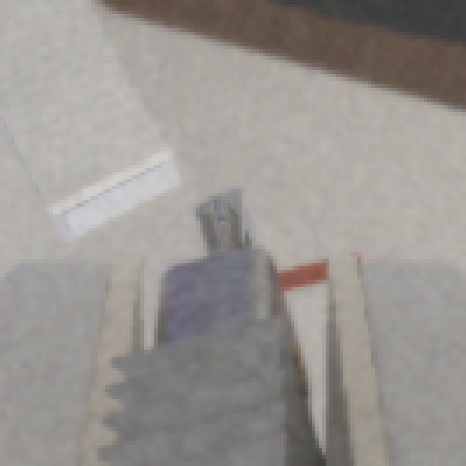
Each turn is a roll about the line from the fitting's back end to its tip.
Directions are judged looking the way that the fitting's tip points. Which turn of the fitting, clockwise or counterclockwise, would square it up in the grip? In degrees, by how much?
16 degrees clockwise
